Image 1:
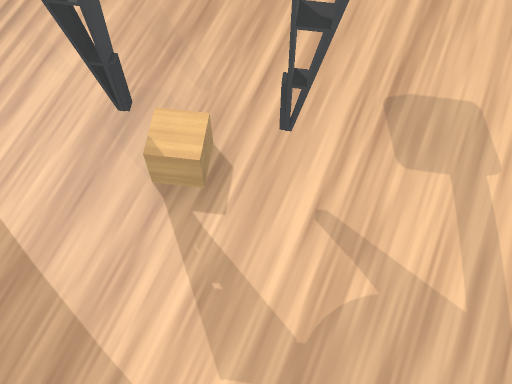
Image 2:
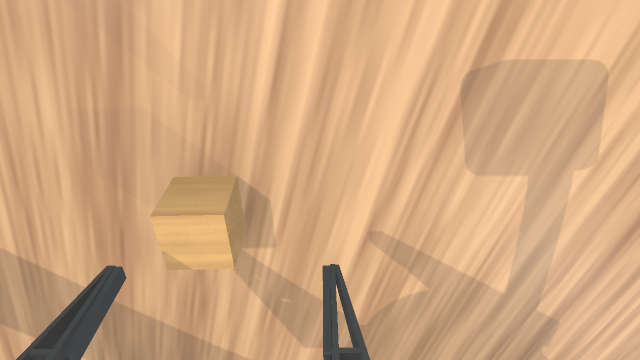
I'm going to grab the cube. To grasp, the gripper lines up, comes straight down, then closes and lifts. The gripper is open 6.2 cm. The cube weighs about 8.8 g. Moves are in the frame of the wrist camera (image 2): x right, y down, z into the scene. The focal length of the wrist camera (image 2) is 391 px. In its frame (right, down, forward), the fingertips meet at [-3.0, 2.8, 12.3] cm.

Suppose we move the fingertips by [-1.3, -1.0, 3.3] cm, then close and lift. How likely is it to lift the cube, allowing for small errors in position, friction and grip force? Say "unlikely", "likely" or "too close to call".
likely
